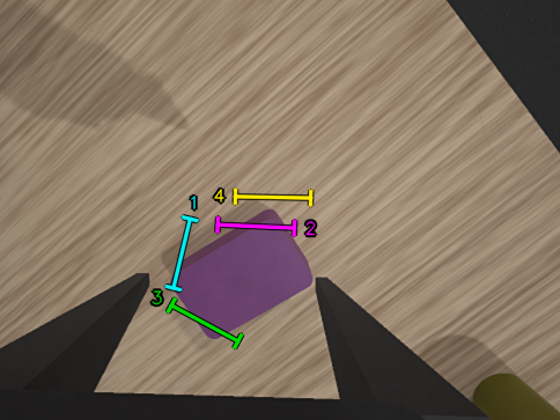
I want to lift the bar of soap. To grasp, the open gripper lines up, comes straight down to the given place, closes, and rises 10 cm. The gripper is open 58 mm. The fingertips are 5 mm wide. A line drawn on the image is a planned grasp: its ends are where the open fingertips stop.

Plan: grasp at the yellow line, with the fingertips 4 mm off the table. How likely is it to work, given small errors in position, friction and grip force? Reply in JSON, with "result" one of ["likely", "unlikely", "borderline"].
{"result": "unlikely"}
